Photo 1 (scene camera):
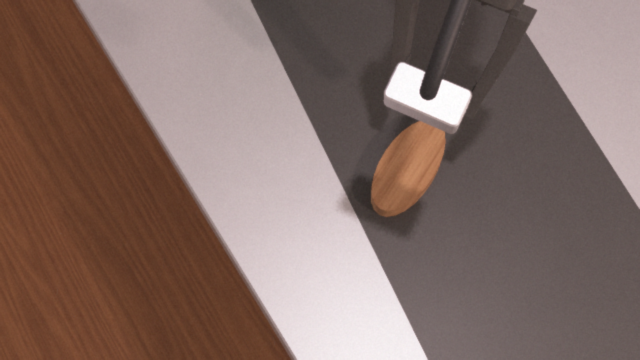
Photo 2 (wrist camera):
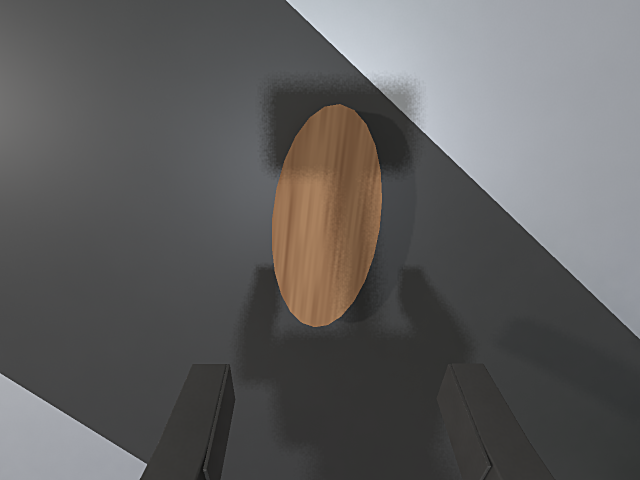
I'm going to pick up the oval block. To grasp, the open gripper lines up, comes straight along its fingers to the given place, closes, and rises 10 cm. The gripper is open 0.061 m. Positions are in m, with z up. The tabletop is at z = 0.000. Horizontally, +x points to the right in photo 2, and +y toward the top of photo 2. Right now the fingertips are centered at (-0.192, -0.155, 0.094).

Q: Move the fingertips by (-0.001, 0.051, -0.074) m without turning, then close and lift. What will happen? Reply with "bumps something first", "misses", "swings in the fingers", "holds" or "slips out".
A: misses

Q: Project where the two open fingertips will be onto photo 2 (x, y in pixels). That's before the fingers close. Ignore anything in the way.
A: (257, 184) and (390, 187)
